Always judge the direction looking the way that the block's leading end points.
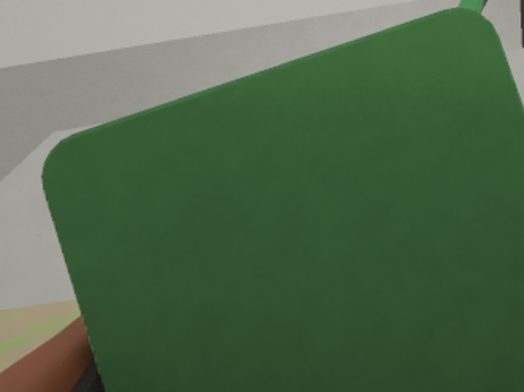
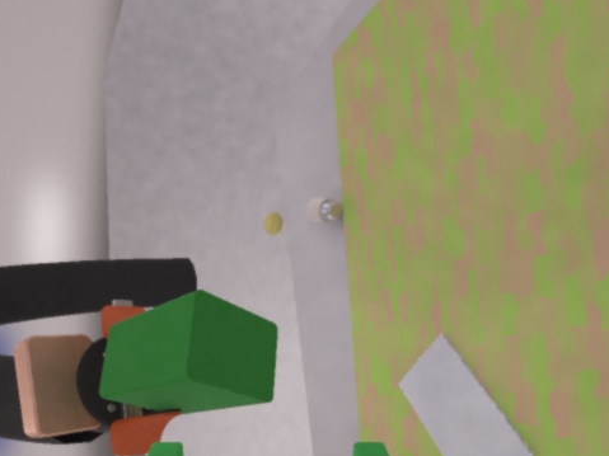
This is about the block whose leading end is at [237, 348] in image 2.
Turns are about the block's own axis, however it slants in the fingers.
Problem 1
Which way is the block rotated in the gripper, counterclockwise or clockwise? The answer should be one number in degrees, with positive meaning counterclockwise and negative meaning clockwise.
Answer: +15
